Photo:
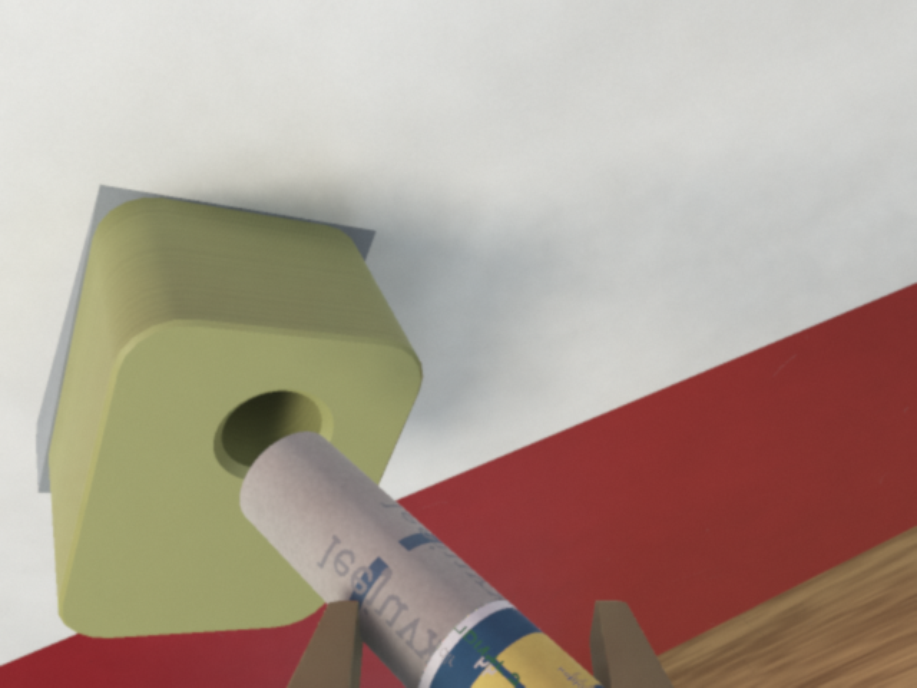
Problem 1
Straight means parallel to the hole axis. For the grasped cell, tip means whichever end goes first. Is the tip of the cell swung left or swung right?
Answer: It's swung left.

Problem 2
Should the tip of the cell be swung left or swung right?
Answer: It should be swung right.

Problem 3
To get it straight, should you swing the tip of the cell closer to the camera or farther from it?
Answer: farther

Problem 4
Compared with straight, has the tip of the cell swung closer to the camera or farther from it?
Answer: closer

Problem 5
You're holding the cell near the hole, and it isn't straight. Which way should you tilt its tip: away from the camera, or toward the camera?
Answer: away

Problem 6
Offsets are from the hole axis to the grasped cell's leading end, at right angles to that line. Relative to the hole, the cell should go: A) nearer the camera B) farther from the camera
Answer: B

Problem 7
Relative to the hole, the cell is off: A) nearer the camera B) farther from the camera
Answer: A

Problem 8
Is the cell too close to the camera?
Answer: Yes.
